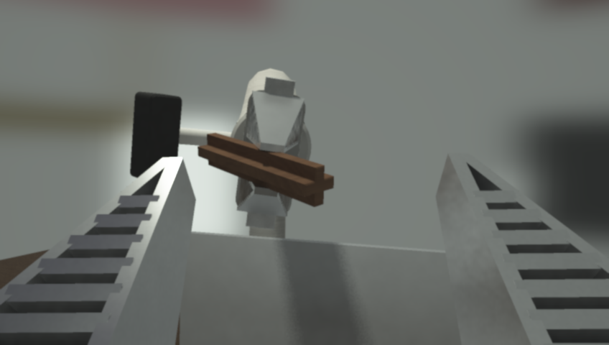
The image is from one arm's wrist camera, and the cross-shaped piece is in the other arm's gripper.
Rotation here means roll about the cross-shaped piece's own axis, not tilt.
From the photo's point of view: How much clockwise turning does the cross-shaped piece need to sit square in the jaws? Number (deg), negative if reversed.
11
